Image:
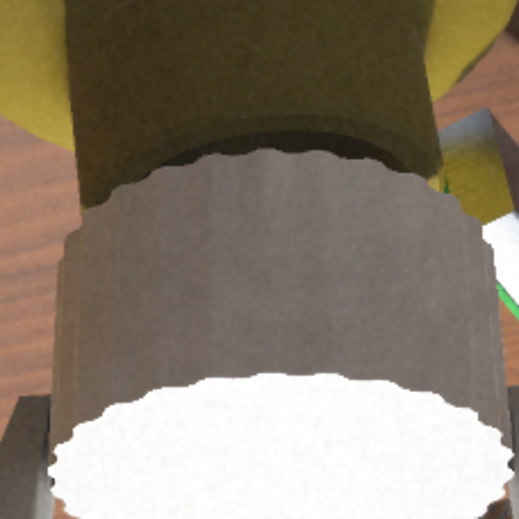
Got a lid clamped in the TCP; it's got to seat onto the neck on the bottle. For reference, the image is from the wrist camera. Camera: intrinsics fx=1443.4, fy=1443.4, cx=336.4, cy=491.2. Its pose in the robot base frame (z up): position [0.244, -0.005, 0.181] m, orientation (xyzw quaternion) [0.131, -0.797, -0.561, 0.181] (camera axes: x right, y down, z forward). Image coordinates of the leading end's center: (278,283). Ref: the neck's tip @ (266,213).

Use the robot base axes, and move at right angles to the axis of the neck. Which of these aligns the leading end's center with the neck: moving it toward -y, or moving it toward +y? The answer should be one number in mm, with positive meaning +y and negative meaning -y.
+5
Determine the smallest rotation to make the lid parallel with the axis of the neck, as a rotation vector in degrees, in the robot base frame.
[-3, -8, 0]
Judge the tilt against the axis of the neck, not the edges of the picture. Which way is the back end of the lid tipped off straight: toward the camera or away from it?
The back end is tipped toward the camera.
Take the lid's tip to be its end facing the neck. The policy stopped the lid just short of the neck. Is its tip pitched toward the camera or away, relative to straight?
Its tip is pitched away from the camera.
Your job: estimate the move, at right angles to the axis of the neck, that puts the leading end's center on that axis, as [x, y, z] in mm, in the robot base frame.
[-2.2, 5.0, 0.0]
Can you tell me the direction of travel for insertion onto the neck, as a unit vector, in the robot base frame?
[0.00, 0.00, -1.00]
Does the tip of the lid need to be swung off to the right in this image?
No.
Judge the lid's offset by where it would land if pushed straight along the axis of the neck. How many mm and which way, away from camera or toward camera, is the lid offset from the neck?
5 mm toward the camera.
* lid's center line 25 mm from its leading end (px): (282,479)
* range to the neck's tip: 18.0 cm
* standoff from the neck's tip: 12 mm
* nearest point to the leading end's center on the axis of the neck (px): (279,303)
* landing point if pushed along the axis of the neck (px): (265,191)
